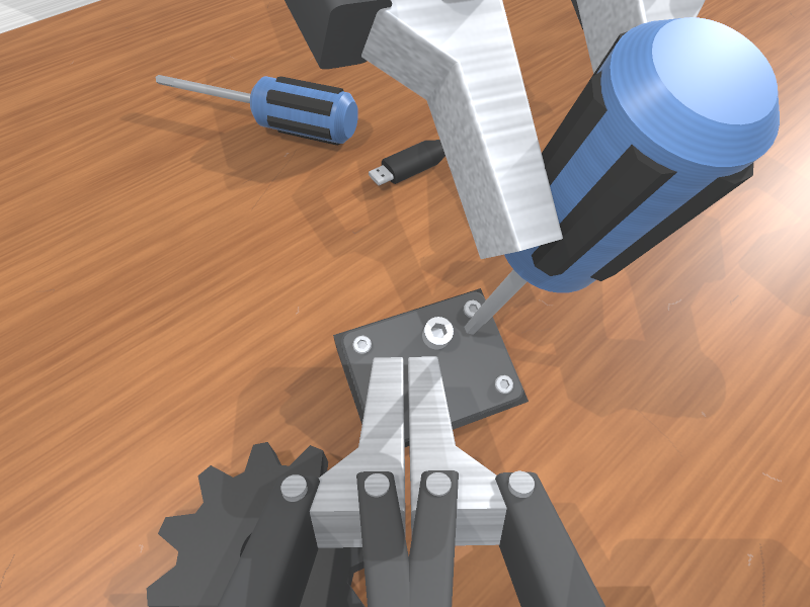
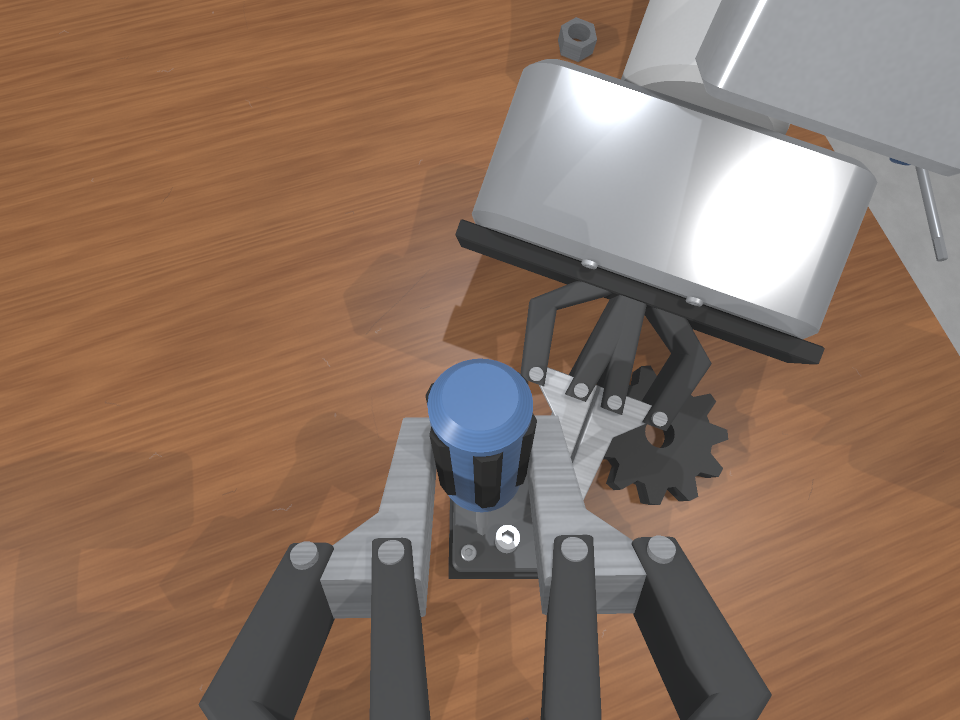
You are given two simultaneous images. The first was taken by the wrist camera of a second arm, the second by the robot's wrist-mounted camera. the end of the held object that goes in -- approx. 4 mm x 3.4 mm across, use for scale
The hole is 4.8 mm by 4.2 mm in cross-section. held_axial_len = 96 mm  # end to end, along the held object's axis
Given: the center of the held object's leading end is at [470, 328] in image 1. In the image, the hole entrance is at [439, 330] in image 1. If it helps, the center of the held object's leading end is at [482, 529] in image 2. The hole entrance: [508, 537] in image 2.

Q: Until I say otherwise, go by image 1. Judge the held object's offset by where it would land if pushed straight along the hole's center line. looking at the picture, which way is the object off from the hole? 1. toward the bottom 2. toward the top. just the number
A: 2
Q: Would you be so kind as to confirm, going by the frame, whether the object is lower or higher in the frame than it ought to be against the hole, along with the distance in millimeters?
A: Higher, 0.8 mm
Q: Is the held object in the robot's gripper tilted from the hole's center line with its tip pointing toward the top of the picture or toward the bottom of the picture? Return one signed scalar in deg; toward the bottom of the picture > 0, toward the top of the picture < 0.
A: 1
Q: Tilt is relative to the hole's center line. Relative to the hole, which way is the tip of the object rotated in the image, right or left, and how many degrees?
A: Left, 4 degrees
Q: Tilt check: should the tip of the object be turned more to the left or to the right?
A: right
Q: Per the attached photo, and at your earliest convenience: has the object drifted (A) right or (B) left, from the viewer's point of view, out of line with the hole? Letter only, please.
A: A
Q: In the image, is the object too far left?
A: No
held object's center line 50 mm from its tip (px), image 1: [541, 253]
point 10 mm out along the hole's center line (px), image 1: [444, 320]
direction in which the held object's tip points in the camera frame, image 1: [-0.15, 0.34, 0.93]
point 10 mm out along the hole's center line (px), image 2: [511, 529]
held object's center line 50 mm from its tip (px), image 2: [481, 479]
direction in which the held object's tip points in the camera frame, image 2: [0.01, 0.54, 0.84]
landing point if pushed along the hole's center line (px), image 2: [482, 530]
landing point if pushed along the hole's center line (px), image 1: [470, 328]
